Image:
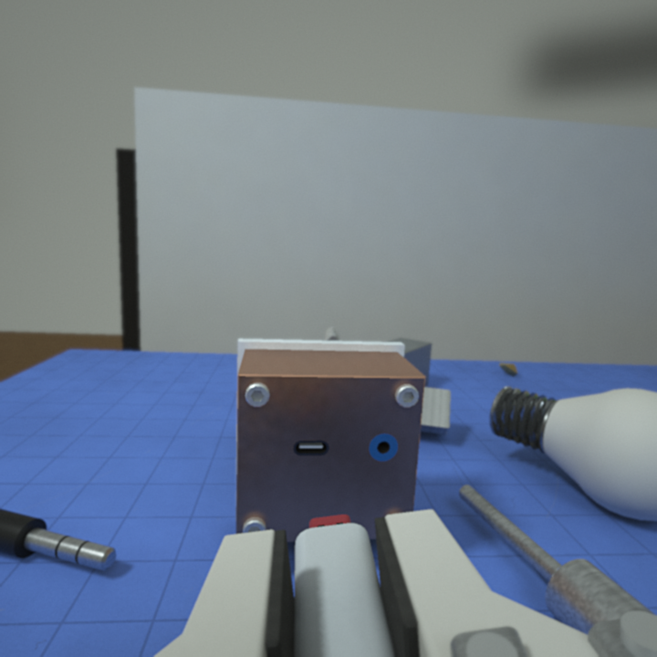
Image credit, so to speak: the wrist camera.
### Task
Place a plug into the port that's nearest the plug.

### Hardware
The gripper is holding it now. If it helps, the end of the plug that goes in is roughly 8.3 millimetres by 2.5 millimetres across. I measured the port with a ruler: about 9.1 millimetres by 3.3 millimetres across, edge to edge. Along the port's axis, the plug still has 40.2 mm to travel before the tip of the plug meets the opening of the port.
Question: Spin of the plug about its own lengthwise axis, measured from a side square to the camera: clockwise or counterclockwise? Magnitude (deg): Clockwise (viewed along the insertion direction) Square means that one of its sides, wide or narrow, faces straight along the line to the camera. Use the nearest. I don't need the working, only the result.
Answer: 0 degrees
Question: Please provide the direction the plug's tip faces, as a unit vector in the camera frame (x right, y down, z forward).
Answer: [-0.06, -0.17, 0.98]
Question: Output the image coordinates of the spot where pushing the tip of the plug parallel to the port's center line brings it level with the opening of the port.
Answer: (313, 437)
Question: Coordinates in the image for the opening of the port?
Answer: (311, 448)
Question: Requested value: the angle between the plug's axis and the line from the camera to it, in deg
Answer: 34
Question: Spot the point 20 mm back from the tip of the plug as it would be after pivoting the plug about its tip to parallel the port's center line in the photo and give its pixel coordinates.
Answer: (345, 597)
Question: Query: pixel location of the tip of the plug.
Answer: (329, 521)
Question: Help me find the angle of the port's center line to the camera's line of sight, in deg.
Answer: 26
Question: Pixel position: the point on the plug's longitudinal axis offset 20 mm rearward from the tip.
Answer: (338, 597)
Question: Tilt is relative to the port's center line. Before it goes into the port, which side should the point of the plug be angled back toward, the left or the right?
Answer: It should be angled back toward the left.
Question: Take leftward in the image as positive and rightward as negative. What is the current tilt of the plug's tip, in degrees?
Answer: -3°
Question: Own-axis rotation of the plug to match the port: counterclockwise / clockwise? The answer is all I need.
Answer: Clockwise
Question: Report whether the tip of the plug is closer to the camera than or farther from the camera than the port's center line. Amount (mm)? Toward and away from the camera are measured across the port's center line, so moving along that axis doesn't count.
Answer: 3 mm closer
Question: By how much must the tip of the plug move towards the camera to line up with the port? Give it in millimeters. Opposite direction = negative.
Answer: -3
